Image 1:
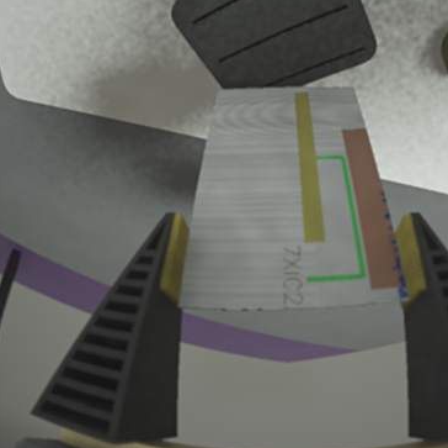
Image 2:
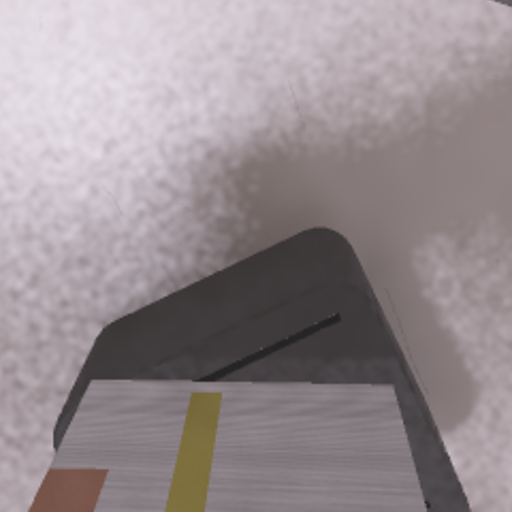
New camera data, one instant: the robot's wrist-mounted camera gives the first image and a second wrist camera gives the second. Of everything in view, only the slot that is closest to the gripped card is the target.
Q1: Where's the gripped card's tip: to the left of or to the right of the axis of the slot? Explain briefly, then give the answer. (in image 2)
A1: Tip at (241, 384), slot at (209, 379)
Gap along the axis ≈ 7.5 mm
Pushed straight in, it lands at (242, 364)
Its miss has a component of 31.1 px to the right
Scale that way ≈ 5.3 px/mm
Offset = 31.1 / 5.3 = 5.9 mm
=> right
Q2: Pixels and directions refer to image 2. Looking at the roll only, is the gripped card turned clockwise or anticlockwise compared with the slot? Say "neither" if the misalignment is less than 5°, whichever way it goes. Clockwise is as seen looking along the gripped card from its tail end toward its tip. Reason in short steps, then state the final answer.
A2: Across its tip, its midline runs from (99, 381) to (384, 386)
Matched to the slot, that would run from (113, 441) to (371, 325)
So it's rolled about 25° clockwise
=> clockwise
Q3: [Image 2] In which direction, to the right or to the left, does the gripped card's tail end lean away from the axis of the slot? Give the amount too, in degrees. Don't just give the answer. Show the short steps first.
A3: Tip at (241, 384)
30 mm back along its center line: (229, 493)
If it were straight, that would be at (236, 487)
The difference has a component of 6.7 px to the left
At about 7.1 px/mm, that's 6.7 / 7.1 = 0.9 mm
Its tail end leans asin(0.9 / 30) = 2° that way, so its tip points to the right
=> left, 2°
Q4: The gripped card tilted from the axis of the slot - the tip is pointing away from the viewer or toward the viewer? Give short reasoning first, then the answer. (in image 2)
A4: If it were straight, the gripped card would be seen about 26° from end-on
It's seen about 28° from end-on
Its tail end leans 28 - 26 = 2° away from the viewer, so its tip points toward the viewer
=> toward
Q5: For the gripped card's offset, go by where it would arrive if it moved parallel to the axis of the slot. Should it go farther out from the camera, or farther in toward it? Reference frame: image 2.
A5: Farther out from the camera, 3.2 mm.
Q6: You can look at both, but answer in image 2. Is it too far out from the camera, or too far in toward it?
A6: Too far in toward the camera, 3.2 mm.
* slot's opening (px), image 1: (301, 72)
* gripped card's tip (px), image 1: (286, 87)
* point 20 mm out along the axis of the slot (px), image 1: (302, 102)
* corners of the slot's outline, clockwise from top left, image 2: (82, 435), (333, 315), (337, 322), (85, 442)
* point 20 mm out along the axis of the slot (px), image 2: (202, 437)
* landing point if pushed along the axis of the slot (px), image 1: (286, 77)
